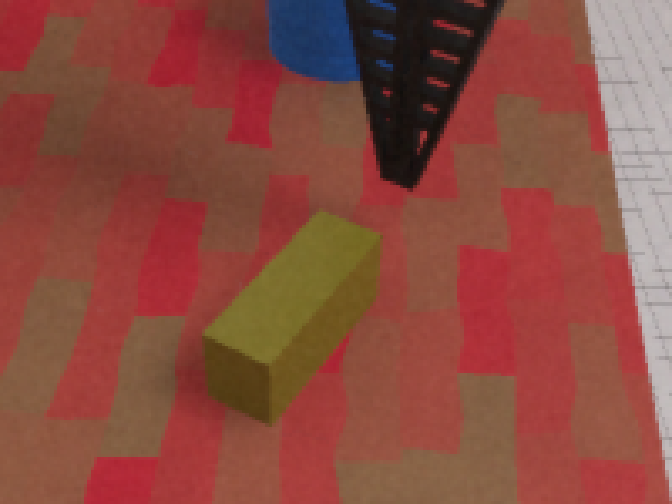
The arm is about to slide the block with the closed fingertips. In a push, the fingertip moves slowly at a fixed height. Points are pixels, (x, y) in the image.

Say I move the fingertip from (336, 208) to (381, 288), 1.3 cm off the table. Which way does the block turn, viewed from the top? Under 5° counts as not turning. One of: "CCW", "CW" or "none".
CW
